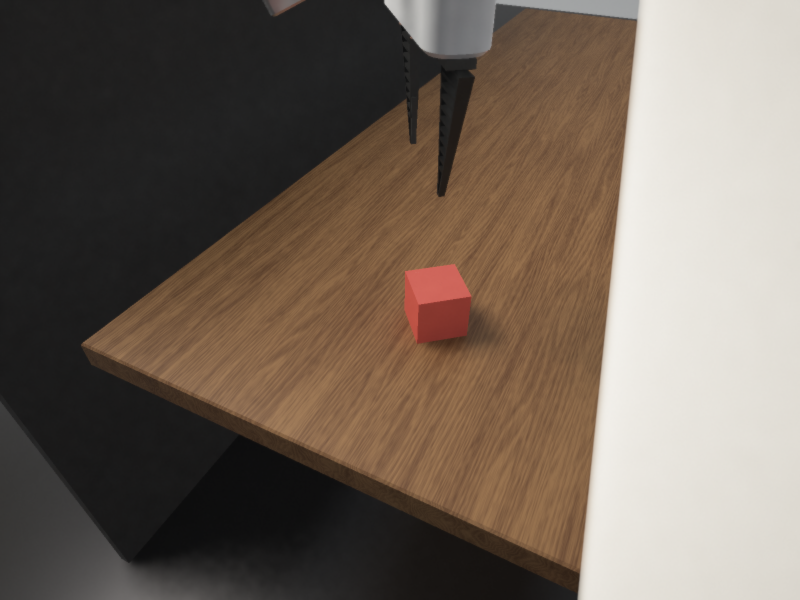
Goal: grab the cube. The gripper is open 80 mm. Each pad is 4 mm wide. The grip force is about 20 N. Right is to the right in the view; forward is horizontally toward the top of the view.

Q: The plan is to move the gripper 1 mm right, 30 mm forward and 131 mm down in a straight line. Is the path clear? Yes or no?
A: No
